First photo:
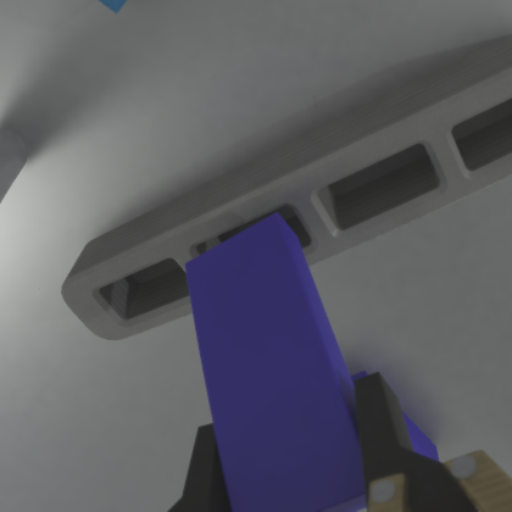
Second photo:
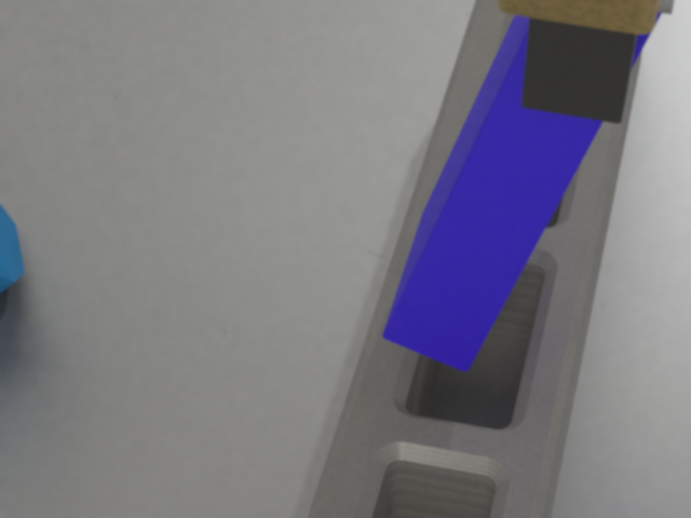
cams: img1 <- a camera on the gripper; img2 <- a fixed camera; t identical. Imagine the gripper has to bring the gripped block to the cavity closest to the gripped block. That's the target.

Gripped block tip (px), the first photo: (241, 250)
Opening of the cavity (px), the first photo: (252, 248)
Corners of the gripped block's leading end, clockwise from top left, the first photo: (183, 263), (277, 211), (298, 237), (209, 285)
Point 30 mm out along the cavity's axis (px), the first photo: (243, 310)
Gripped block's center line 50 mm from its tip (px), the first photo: (280, 393)
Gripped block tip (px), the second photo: (444, 288)
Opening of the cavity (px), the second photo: (477, 328)
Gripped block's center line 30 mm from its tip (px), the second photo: (513, 149)
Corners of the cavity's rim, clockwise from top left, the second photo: (449, 243), (548, 258), (509, 424), (401, 404)
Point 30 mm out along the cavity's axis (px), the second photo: (482, 197)
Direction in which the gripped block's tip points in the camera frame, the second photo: [-0.30, 0.70, 0.65]
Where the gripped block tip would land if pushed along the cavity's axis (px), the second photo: (443, 322)
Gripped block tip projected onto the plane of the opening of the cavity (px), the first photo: (243, 235)
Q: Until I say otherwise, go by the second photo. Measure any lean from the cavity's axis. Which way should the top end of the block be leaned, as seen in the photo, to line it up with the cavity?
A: Left
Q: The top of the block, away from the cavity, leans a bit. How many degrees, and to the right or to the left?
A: 20° to the right
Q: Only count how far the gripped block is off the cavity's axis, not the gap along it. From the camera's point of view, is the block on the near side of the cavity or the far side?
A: The far side.
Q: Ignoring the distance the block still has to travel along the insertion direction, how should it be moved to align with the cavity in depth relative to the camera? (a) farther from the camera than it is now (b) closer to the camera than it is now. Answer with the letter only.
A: b
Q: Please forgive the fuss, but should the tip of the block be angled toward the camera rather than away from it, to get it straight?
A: No
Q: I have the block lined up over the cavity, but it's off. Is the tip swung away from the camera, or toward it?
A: Toward the camera.
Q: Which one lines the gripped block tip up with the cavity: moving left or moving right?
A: Right
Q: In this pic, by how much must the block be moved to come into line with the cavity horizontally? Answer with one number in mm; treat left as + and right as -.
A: -5.6 mm
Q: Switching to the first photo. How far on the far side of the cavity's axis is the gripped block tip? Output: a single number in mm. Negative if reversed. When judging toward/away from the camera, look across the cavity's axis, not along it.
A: -4.6
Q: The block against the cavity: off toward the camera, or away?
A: toward the camera
